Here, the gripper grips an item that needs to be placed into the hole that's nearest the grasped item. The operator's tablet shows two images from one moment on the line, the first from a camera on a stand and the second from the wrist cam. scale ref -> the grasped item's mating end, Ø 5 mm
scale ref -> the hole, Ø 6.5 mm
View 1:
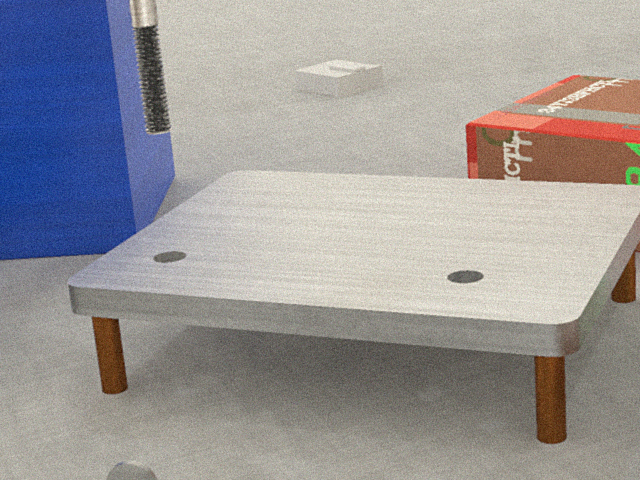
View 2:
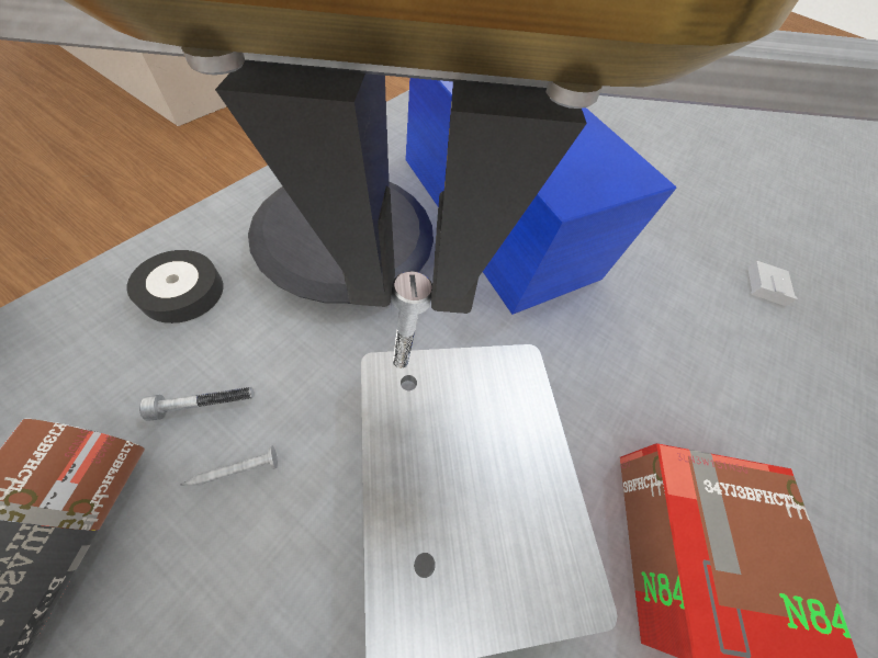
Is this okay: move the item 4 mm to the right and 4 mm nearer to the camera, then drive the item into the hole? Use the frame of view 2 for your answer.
No. That move goes the wrong way. Swing the item's upper end 2 degrees to the left and 2 degrees nearer to the camera, pivoting on its tip. Shift the item 4 mm to the right and 4 mm further from the camera. Then guide it straight in.
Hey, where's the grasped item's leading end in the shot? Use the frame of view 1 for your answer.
[158, 131]
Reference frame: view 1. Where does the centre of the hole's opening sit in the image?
[169, 256]
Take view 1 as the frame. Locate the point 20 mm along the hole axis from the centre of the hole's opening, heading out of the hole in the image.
[157, 156]
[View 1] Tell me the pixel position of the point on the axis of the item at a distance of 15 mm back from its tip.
[148, 49]
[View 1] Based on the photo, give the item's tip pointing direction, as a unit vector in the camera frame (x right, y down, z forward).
[0.09, 0.96, 0.27]
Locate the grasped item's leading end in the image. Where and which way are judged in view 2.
[400, 362]
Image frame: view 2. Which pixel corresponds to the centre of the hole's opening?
[408, 382]
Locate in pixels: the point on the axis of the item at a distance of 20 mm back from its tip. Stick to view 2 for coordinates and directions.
[406, 327]
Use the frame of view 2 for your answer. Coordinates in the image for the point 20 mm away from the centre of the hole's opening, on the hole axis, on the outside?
[412, 359]
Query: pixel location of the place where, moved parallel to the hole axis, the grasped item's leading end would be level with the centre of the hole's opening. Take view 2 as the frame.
[398, 392]
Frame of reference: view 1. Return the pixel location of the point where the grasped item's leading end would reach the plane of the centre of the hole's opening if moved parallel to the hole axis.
[175, 265]
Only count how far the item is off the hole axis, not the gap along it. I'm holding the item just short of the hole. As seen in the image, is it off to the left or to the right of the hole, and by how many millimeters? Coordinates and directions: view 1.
To the right, 1 mm
